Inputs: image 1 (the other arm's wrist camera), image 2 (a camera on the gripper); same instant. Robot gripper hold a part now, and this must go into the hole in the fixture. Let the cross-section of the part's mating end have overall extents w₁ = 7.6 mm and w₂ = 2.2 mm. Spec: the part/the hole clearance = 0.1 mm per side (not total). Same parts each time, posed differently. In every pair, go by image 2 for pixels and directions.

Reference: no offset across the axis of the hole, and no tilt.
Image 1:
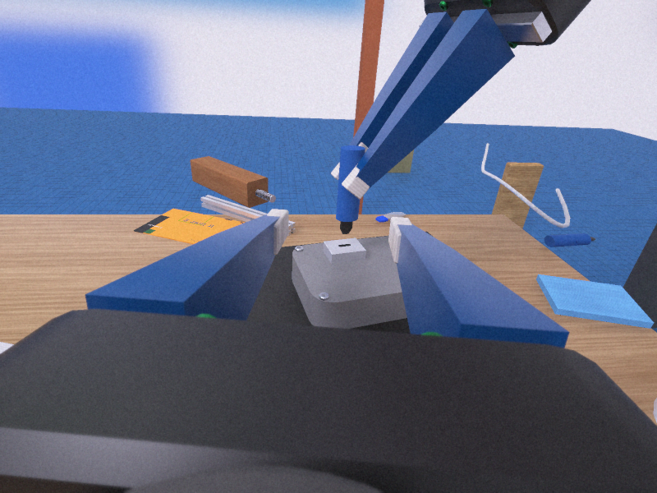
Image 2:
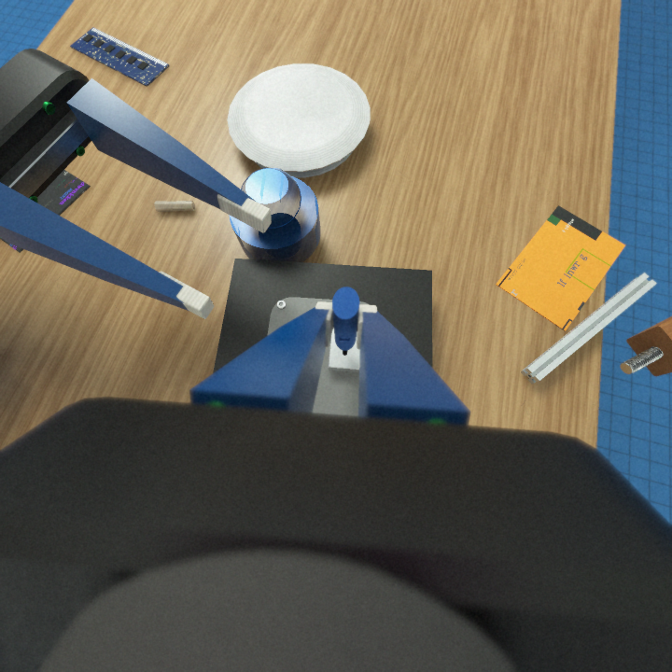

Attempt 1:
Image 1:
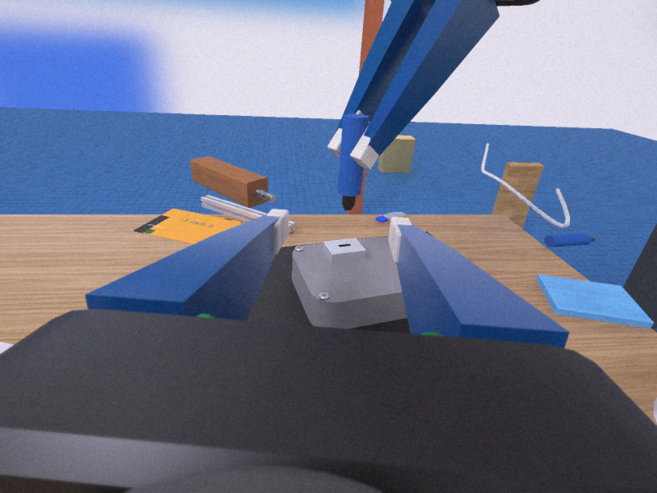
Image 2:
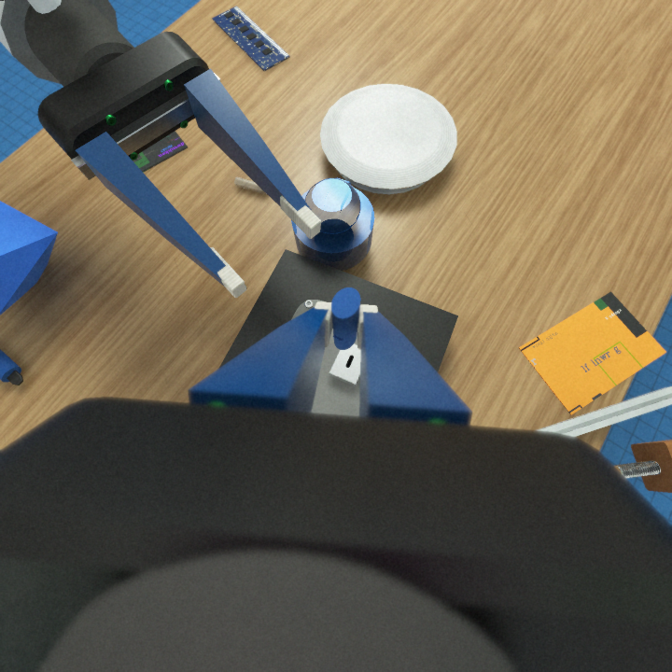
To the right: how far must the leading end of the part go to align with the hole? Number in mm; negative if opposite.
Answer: +2.7
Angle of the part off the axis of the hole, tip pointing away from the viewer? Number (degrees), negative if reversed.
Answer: 0.0
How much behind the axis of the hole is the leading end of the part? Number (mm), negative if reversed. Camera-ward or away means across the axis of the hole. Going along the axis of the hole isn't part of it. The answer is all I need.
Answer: +2.5
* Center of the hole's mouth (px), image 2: (349, 361)

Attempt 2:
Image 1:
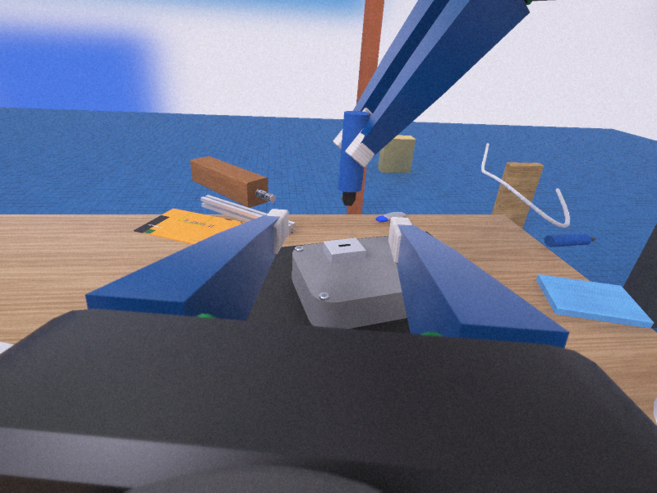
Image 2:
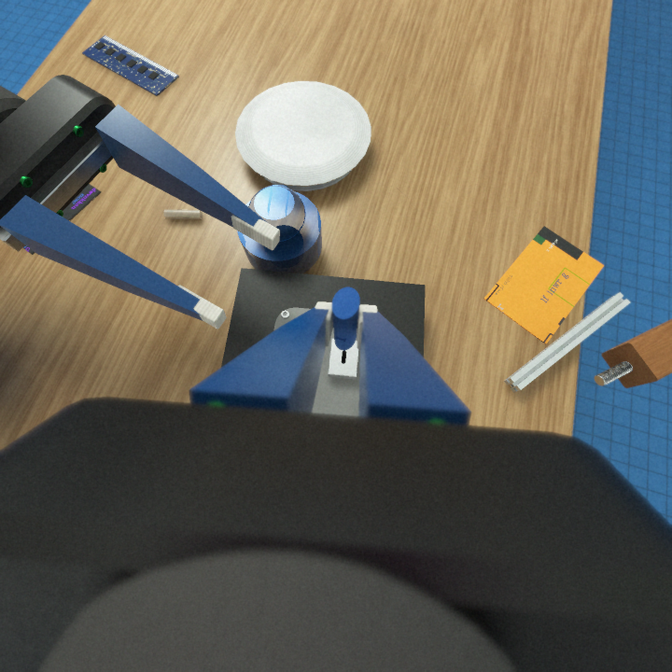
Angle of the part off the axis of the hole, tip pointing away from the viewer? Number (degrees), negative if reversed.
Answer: -0.1
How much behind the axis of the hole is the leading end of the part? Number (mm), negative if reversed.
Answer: -0.1
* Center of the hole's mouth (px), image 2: (343, 357)

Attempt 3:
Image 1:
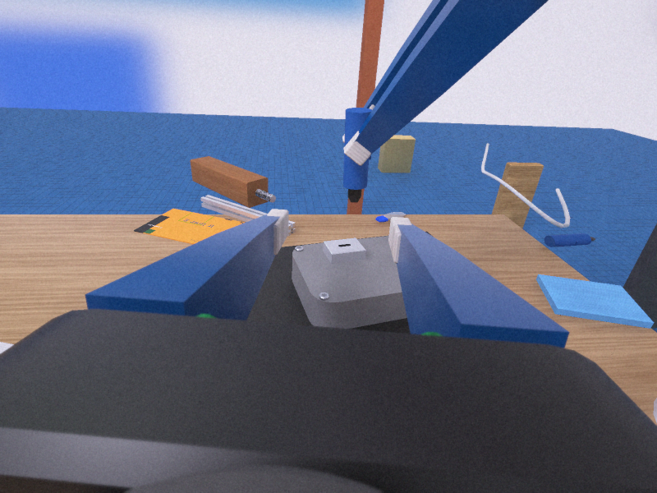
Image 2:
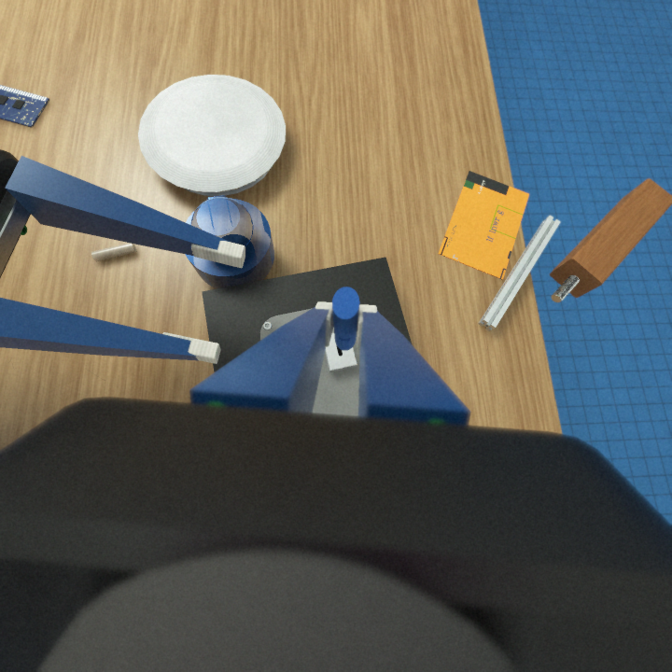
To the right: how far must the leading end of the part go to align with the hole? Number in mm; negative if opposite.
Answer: -1.0
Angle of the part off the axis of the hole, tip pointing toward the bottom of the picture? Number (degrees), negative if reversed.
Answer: +3.2
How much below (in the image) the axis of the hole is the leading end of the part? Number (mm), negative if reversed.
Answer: +3.5
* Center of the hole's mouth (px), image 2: (339, 349)

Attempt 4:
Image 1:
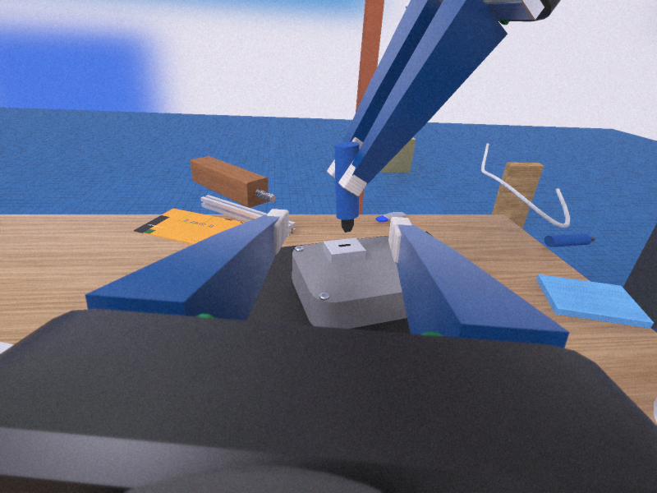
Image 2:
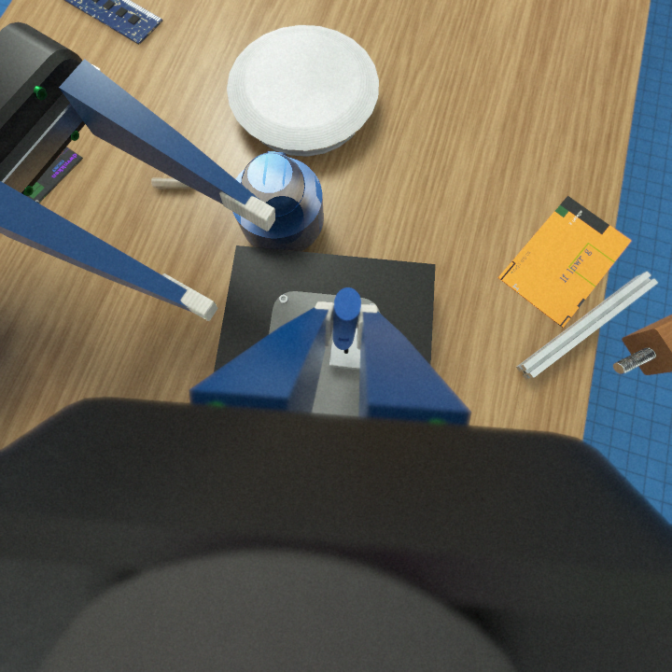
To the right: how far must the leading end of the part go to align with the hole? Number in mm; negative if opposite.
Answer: +2.3
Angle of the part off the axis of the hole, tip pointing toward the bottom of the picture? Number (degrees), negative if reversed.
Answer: +5.1
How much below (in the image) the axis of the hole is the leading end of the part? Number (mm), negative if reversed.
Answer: +0.1
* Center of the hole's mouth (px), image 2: (346, 346)
